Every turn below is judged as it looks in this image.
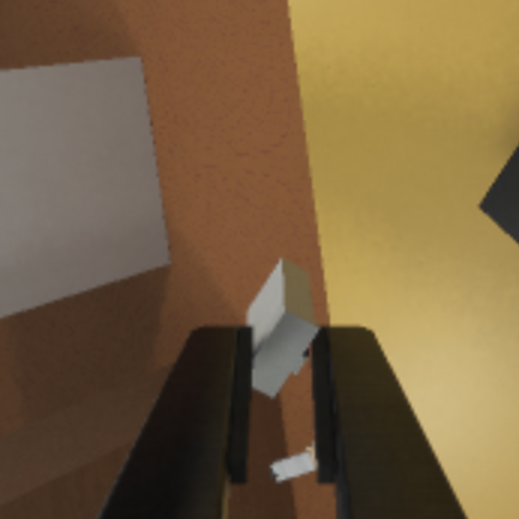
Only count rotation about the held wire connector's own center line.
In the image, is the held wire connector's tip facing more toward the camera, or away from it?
Away
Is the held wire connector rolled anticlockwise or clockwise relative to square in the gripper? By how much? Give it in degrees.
Clockwise, 31°
